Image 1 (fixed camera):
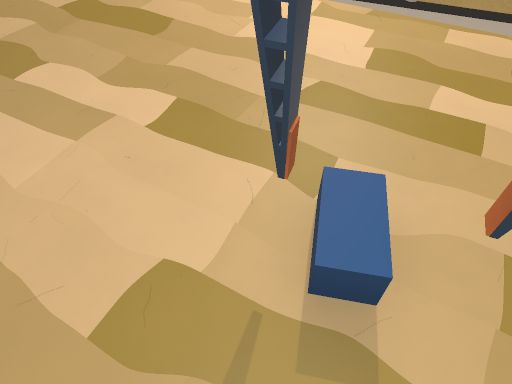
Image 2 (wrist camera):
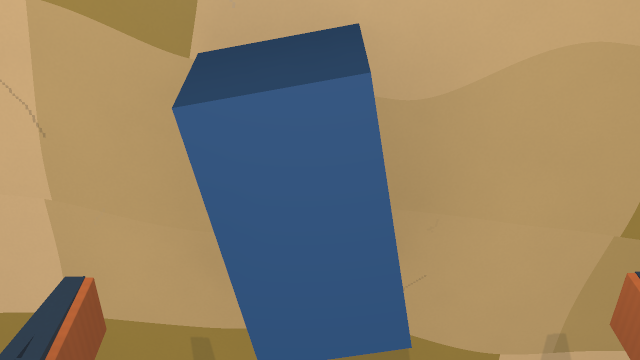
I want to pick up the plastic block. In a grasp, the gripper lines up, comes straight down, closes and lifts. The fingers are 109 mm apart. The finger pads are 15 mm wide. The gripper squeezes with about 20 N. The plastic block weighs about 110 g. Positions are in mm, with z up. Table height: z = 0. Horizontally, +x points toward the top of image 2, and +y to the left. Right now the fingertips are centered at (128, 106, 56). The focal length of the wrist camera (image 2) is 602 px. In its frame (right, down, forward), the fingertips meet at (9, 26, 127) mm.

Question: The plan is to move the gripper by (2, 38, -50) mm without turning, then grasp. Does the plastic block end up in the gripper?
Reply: Yes.

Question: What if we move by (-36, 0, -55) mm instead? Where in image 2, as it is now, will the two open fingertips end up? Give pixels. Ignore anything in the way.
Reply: (173, 269) and (514, 266)

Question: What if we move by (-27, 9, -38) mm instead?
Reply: (127, 284) and (505, 281)

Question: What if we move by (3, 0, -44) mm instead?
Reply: (147, 183) and (549, 180)

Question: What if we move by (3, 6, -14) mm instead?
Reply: (92, 252) and (568, 248)

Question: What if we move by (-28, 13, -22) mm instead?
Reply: (96, 325) and (506, 322)

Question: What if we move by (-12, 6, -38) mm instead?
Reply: (130, 242) and (525, 239)
